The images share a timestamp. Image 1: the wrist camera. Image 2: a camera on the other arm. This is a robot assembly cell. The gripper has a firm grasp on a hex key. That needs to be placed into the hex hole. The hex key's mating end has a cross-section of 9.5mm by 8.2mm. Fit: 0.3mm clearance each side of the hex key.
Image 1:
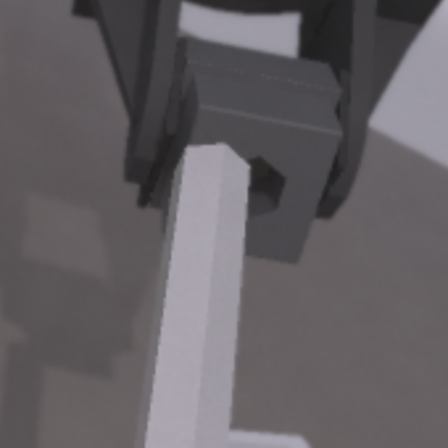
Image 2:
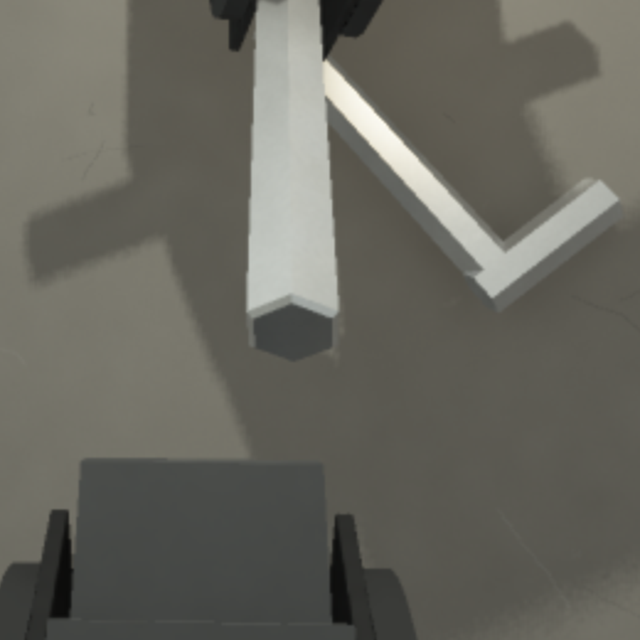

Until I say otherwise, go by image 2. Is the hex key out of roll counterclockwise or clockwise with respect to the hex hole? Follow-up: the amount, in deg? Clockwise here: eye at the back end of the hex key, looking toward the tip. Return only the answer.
Clockwise, 5 deg
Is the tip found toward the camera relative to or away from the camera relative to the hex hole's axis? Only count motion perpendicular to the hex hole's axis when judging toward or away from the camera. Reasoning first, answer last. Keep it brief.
Image 2: tip at (293, 333), hex hole at (201, 483)
Image 1: tip at (212, 165), hex hole at (250, 188)
Let g be the gap along the axis, d the offset away from image 2's camera, and s the offset to the right in image 2
s ≈ 8.5 mm
In image 2 it looks 13.1 mm out along the axis: 0.98 g - 0.19 d + 0.01 s = 13.1
In image 1 it looks -3.8 mm out along the axis: 0.46 g + 0.78 d - 0.43 s = -3.8
Solving: g = 11.9 mm, d = -7.2 mm
Answer: Toward
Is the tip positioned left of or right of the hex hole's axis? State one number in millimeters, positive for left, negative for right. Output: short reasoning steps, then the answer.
Tip at (293, 333), hex hole at (201, 483)
Gap along the axis ≈ 11.9 mm
Pushed straight in, it lands at (298, 467)
Its miss has a component of 96.8 px right
Scale that way ≈ 11.34 px/mm
Offset = 96.8 / 11.34 = 8.5 mm
Answer: -8.5
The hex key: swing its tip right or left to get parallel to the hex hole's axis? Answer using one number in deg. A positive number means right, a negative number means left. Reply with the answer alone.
+2
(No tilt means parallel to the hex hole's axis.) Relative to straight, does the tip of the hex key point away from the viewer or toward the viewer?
toward
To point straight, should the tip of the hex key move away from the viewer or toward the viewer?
away
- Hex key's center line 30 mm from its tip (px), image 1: (189, 367)
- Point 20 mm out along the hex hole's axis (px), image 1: (266, 262)
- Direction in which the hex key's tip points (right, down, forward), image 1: [0.16, -0.74, 0.65]
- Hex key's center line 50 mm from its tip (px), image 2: (288, 37)
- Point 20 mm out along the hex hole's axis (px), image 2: (203, 281)
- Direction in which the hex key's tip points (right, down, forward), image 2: [-0.08, 0.66, -0.75]
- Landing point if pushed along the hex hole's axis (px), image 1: (206, 128)
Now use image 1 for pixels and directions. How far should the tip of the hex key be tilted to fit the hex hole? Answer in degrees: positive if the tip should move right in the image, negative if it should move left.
-11°
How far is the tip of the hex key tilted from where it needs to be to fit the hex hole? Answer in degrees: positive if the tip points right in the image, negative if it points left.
+11°
